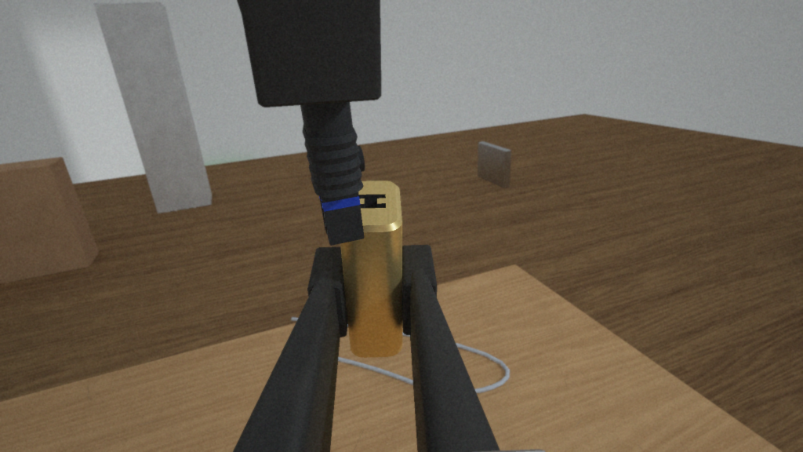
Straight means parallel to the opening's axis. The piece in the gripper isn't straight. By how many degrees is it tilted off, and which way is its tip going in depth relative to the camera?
3°, tip toward the camera
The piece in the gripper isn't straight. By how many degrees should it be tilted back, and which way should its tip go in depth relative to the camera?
3°, tip away from the camera
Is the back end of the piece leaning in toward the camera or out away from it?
away
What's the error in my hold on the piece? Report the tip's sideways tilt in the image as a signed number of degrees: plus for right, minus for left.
3°
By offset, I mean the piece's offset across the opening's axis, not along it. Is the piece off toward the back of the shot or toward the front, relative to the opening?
Toward the front
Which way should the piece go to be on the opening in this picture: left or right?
right
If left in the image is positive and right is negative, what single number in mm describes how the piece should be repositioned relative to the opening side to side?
-6.6 mm
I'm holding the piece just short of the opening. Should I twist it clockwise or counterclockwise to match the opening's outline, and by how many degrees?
Clockwise, 15 degrees.
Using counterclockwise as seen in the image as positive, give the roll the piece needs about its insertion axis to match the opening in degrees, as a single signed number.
-15
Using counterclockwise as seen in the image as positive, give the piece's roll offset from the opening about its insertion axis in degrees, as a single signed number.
15
